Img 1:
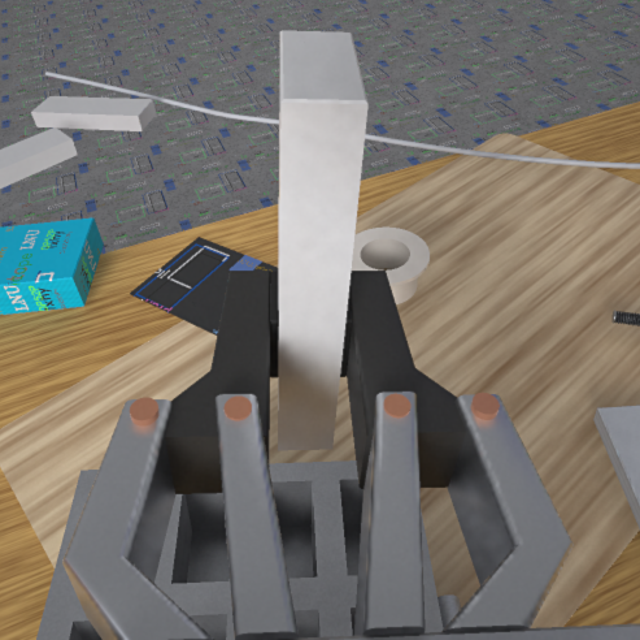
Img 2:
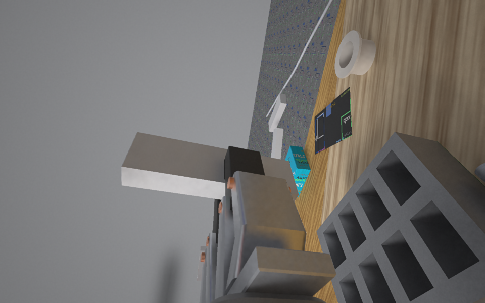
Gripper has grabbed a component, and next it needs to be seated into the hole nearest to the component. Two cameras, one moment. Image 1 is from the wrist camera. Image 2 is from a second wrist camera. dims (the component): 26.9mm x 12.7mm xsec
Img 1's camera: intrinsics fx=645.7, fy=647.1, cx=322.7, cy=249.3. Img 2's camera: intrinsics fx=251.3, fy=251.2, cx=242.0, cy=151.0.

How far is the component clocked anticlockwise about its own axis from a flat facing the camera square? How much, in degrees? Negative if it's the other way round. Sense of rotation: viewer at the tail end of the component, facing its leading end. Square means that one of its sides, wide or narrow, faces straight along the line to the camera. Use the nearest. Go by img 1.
4
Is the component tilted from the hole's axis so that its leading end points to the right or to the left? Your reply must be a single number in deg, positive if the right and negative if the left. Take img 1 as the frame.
-1
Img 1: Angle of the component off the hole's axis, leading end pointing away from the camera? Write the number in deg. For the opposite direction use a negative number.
1
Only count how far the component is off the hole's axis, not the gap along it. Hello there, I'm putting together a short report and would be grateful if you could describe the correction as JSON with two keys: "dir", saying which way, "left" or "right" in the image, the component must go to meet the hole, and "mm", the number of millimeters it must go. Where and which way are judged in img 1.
{"dir": "left", "mm": 4}
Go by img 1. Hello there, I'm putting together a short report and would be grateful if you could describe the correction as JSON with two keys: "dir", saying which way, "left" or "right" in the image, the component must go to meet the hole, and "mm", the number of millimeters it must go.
{"dir": "left", "mm": 4}
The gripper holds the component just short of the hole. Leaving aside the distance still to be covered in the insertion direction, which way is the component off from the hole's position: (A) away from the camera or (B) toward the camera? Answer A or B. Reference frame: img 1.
A
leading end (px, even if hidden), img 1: [303, 403]
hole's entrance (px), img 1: [288, 527]
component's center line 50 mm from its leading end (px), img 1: [311, 247]
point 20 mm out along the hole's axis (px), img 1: [287, 490]
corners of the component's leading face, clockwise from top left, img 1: [279, 363], [324, 362], [330, 448], [279, 450]
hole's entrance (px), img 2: [371, 203]
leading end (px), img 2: [289, 184]
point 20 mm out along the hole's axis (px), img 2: [343, 199]
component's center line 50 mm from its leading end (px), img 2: [204, 169]
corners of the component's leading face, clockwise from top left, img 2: [289, 161], [299, 194], [290, 208], [281, 175]
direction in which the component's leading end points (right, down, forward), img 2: [0.96, 0.18, 0.22]
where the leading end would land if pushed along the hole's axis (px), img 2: [374, 198]
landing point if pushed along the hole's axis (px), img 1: [301, 523]
